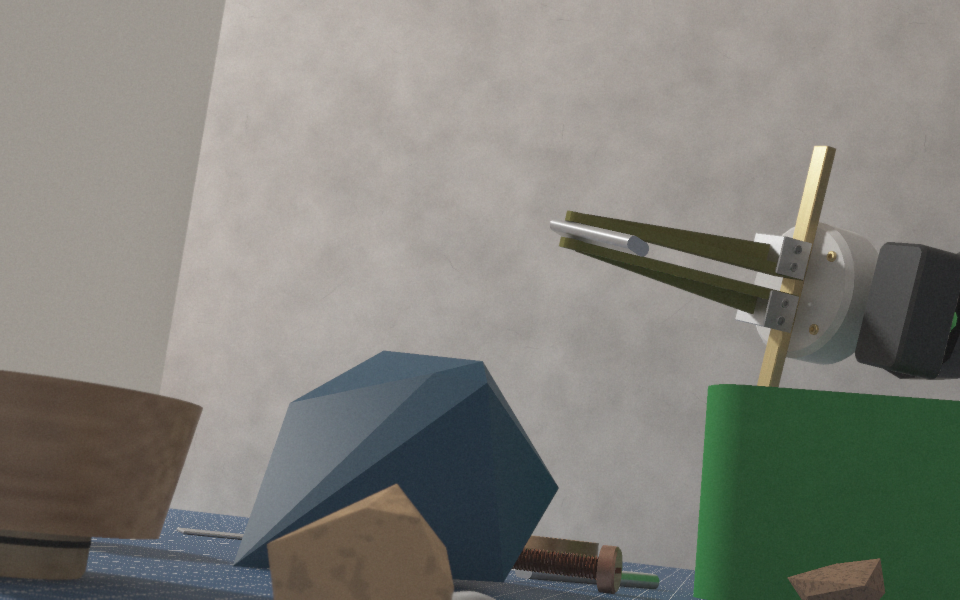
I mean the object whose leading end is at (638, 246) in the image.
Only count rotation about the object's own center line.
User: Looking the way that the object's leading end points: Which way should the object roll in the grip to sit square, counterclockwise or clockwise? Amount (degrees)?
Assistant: 15.4 degrees clockwise

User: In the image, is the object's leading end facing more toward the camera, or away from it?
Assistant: toward
